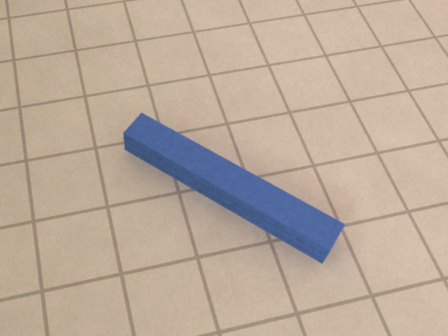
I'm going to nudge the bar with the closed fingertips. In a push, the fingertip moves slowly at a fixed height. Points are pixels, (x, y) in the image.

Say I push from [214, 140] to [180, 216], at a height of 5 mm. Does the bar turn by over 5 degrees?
Yes
